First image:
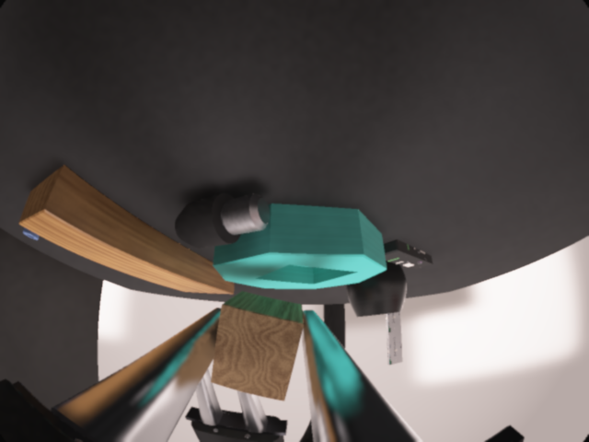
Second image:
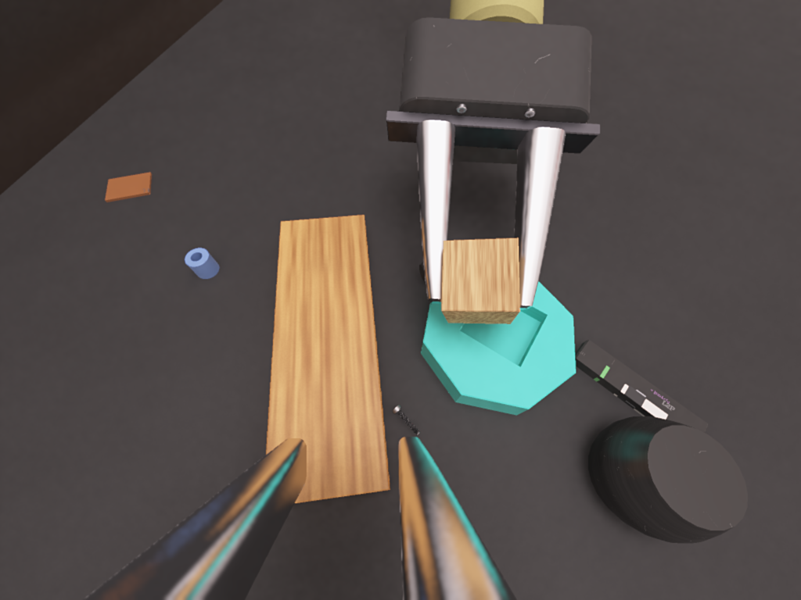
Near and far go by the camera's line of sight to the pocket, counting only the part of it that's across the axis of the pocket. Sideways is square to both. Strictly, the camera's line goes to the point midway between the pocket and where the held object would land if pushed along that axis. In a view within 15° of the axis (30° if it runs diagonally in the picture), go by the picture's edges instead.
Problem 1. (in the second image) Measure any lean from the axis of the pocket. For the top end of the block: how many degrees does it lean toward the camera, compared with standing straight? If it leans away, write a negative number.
+21°

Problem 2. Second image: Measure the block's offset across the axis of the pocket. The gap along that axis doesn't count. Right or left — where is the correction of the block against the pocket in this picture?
Right

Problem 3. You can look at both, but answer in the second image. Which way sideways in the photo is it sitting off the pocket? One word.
left

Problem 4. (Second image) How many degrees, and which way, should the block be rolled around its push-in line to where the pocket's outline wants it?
30° clockwise.

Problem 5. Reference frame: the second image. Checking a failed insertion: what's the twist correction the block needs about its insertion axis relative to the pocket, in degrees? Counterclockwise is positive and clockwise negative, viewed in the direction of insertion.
-30°

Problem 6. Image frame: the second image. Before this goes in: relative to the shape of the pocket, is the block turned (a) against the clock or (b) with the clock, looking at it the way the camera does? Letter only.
a

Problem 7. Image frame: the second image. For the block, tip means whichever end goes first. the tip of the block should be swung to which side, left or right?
left

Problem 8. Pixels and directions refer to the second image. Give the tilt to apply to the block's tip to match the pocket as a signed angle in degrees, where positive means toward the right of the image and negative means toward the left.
-3°
